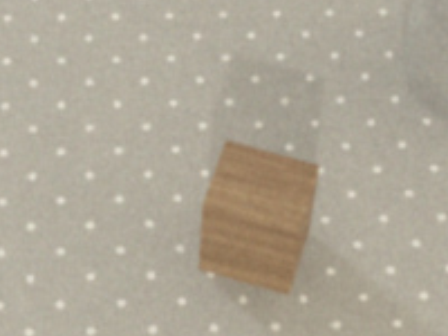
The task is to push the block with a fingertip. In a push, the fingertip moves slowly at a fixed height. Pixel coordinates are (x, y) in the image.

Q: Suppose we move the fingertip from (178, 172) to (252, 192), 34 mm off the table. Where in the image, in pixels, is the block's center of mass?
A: (258, 218)

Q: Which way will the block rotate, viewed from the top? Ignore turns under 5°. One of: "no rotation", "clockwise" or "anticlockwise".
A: clockwise
